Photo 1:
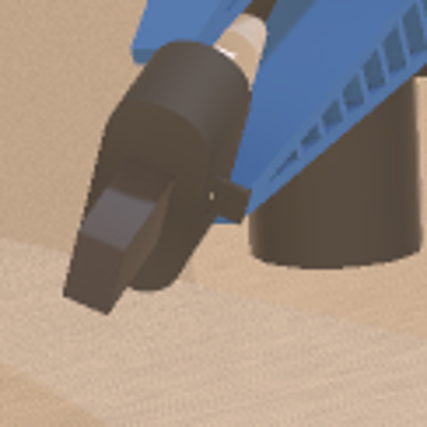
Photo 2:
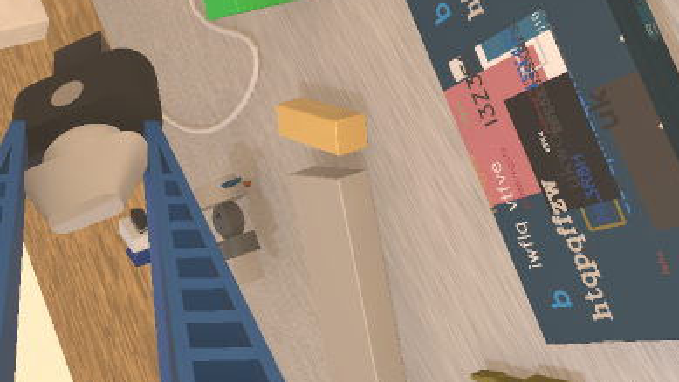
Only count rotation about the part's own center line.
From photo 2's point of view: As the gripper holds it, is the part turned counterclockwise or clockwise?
counterclockwise
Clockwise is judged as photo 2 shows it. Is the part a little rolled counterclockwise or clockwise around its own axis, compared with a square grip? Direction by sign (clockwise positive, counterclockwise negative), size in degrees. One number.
-27
